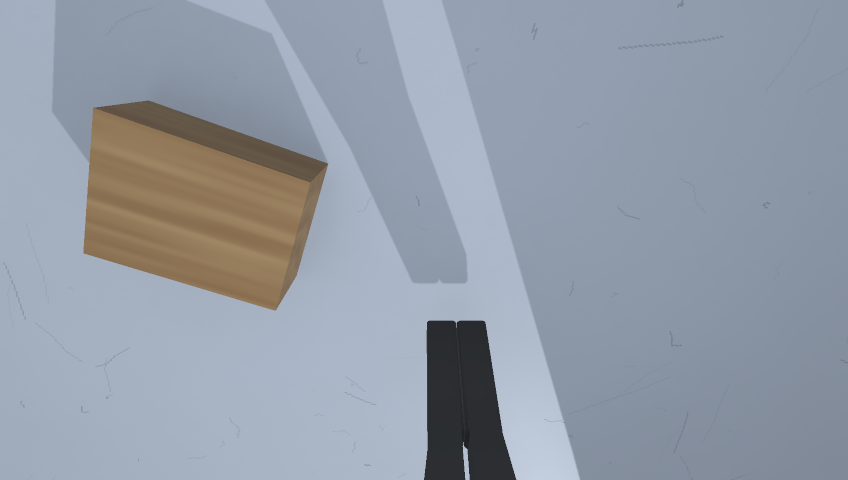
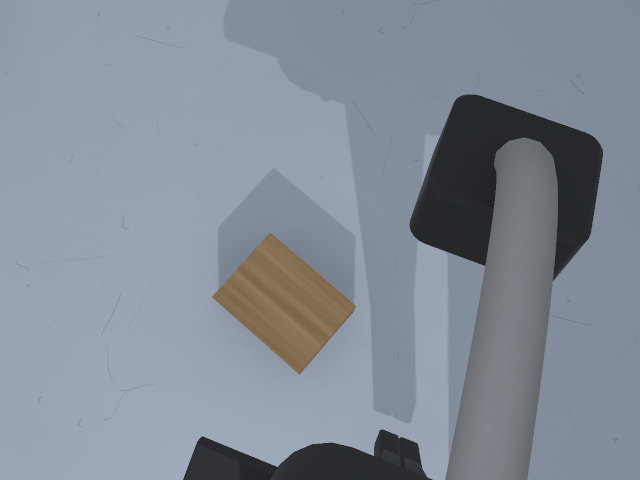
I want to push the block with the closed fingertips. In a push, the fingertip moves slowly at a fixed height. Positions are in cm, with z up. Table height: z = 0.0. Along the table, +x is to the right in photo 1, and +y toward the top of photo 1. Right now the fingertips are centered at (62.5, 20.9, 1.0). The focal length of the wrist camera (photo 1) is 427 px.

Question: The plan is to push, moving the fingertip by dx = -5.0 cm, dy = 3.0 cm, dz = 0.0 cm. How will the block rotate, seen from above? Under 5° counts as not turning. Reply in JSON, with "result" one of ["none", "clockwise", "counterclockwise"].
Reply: {"result": "none"}
